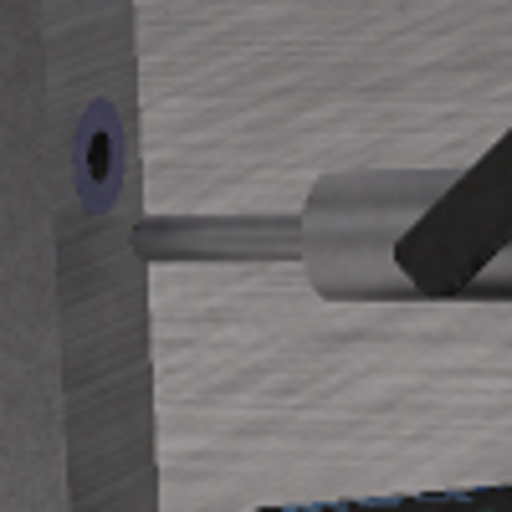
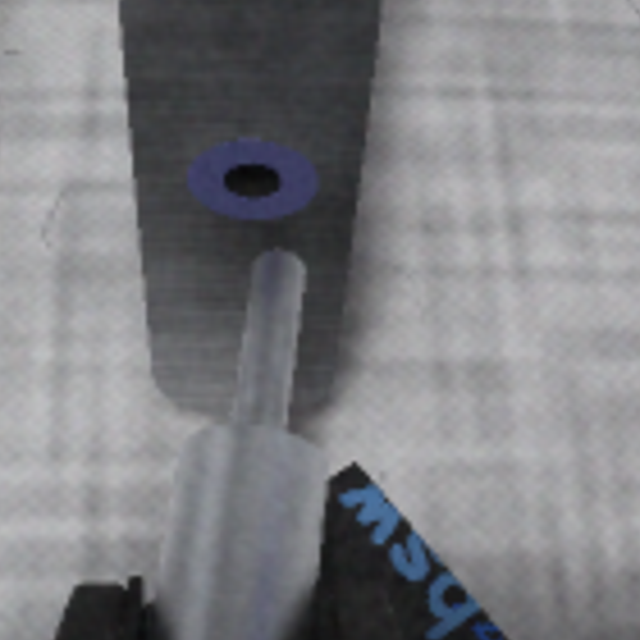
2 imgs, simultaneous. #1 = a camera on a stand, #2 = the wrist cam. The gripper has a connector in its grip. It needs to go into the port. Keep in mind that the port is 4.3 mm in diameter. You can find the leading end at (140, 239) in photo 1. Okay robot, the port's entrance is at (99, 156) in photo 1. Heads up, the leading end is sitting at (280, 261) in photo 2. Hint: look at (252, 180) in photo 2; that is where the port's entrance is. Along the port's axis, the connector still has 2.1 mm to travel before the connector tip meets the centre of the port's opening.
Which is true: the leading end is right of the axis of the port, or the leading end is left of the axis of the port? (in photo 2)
right
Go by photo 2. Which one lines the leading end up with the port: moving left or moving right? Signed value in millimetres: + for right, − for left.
-2
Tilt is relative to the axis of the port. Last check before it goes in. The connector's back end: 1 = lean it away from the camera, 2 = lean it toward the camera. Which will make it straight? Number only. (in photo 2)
1
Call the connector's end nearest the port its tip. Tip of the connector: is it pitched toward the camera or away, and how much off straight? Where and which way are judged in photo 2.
Away, 3°
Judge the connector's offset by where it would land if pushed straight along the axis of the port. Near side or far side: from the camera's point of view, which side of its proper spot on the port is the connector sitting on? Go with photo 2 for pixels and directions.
Far side
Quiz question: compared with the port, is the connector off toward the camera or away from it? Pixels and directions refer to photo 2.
Away from it
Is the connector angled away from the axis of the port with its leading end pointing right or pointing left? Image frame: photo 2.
right
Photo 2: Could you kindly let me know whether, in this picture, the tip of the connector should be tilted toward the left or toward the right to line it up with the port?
The tip should be tilted toward the left.
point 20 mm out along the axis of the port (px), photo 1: (325, 163)
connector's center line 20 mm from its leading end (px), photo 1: (356, 236)
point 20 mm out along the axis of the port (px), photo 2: (240, 421)
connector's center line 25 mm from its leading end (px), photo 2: (241, 552)
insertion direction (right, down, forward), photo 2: [0.05, -0.92, 0.38]
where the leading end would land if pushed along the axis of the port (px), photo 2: (281, 238)
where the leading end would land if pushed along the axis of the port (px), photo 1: (116, 238)
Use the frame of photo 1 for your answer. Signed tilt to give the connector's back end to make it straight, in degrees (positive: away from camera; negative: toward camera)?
+5°
